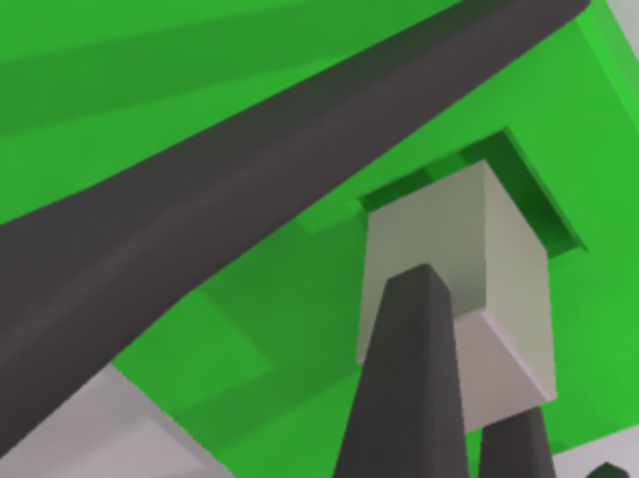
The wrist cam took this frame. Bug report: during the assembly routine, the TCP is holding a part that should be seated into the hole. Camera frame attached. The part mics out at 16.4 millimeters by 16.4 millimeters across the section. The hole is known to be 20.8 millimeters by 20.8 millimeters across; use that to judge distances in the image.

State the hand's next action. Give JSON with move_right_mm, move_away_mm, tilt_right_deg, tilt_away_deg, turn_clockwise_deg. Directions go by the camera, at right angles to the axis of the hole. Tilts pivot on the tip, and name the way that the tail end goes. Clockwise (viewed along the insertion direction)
{"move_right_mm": 1.4, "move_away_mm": -0.2, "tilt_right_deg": 0, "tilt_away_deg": 0, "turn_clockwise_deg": 0}

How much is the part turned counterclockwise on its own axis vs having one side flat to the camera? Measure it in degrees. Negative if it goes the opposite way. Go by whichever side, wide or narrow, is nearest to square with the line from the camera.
30
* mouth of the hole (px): x=470, y=228
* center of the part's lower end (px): x=459, y=230
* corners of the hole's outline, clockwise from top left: x=356, y=204, x=502, y=134, x=579, y=252, x=441, y=311
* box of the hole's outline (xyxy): [356, 134, 579, 311]
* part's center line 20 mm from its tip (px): x=458, y=339
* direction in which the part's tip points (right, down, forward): [0.00, -0.72, 0.69]
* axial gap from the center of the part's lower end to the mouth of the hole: 0.0002 m
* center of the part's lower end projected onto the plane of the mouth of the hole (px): x=459, y=229
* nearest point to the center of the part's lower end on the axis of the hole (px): x=470, y=229
